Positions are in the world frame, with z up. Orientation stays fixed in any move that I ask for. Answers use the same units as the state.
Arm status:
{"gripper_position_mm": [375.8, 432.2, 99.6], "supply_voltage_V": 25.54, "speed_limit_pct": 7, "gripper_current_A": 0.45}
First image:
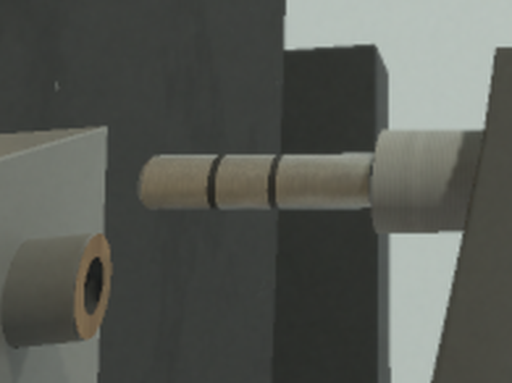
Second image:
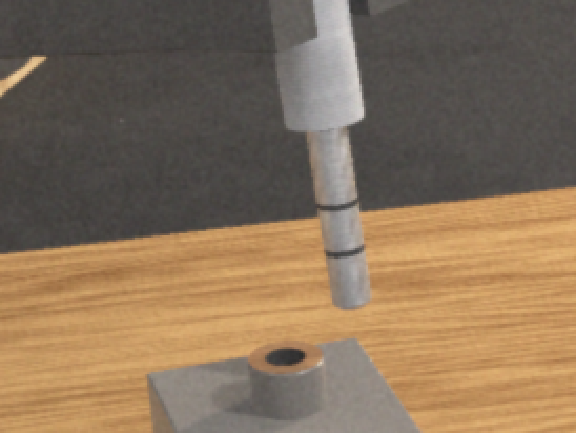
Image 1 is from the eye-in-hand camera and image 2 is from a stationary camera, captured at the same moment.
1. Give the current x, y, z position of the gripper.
[375.8, 432.2, 99.6]

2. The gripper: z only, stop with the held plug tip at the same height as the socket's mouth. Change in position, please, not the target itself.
[0.0, 0.0, -6.3]
